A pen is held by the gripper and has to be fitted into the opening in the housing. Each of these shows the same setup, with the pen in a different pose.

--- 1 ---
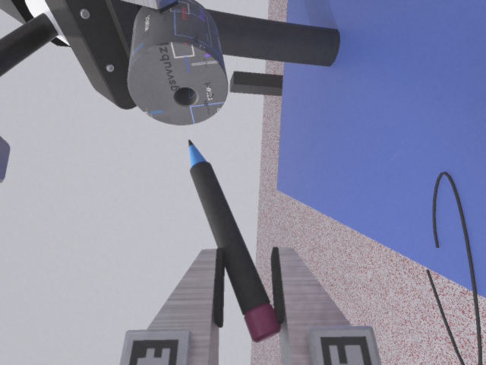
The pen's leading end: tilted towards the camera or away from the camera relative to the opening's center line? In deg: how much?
away, 3°
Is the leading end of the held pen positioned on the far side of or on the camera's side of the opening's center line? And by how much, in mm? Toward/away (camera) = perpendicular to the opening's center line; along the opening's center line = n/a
far side, 4.3 mm
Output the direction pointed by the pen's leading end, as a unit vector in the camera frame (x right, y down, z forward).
[-0.38, -0.76, 0.53]
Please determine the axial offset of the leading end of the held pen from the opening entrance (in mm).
27.2 mm

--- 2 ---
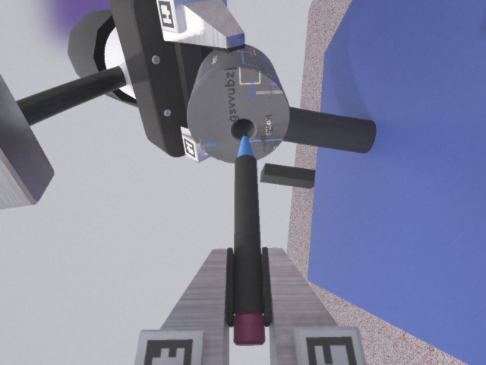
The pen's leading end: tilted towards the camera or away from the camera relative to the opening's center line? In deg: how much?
towards, 19°
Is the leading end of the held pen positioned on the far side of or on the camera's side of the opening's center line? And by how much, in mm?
camera's side, 0.1 mm
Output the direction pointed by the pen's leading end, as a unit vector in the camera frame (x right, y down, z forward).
[-0.01, -0.84, 0.55]
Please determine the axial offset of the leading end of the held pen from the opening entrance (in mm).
1.1 mm

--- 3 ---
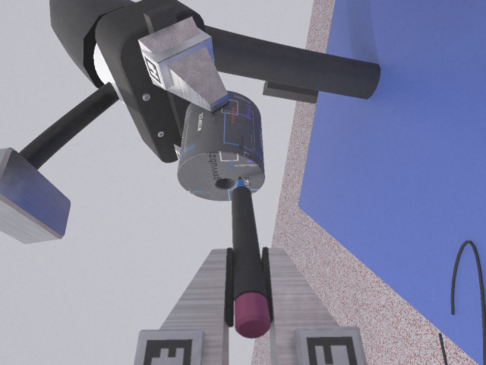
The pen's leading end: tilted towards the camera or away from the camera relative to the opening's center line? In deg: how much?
away, 28°
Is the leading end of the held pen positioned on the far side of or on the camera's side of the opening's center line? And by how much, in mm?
camera's side, 8.4 mm
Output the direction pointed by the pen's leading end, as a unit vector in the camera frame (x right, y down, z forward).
[-0.06, -0.48, 0.88]
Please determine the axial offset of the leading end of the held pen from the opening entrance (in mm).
0.4 mm

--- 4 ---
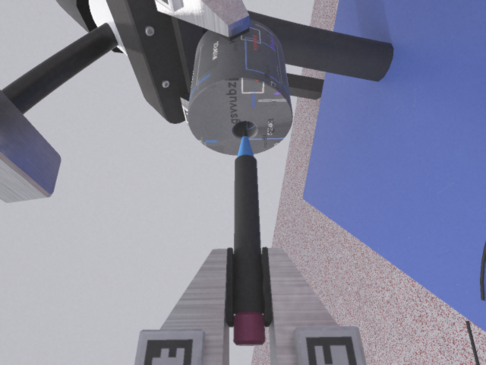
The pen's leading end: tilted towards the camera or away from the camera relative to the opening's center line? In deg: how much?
0°
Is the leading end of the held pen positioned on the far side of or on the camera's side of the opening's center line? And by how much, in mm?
0.0 mm
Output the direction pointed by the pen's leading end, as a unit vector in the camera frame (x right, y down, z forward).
[-0.01, -0.84, 0.55]
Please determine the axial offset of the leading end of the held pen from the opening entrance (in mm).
0.1 mm

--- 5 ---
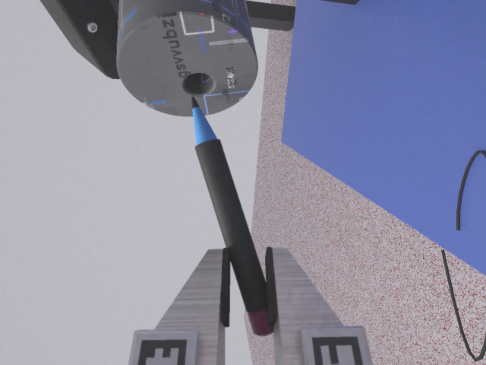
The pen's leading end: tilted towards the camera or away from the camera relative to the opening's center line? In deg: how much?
towards, 17°
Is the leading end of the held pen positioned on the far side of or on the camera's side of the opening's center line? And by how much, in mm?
far side, 1.9 mm
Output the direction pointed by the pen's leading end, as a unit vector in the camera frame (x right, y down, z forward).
[-0.31, -0.95, 0.06]
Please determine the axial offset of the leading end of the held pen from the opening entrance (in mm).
4.0 mm

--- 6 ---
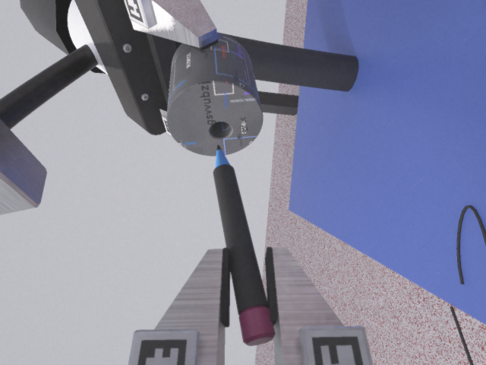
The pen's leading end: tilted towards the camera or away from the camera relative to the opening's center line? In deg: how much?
away, 4°
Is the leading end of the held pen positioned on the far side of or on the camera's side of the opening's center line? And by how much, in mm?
far side, 0.2 mm
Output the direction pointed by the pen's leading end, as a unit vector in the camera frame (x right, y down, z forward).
[-0.20, -0.74, 0.65]
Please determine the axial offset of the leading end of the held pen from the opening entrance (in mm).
10.9 mm

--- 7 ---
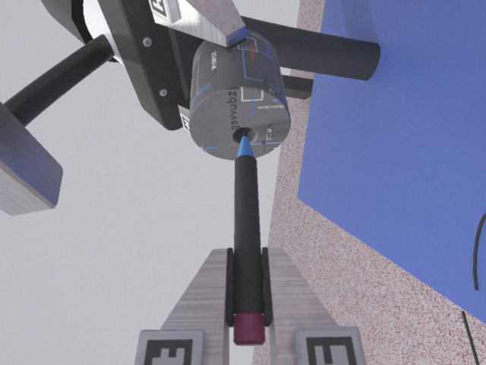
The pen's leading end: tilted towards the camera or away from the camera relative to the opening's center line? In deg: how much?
0°
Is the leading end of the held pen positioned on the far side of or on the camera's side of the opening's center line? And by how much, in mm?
camera's side, 4.9 mm
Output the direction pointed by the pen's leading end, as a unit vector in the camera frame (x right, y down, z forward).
[-0.01, -0.84, 0.55]
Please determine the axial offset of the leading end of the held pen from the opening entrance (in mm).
0.8 mm

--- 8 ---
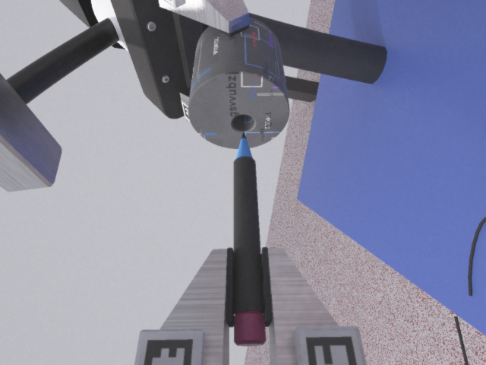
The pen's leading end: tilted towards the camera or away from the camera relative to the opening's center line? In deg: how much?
away, 1°
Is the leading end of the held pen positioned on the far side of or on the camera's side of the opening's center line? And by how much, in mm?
camera's side, 0.1 mm
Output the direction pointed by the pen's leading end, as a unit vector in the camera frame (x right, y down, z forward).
[-0.02, -0.82, 0.57]
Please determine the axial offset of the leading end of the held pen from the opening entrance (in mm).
6.6 mm
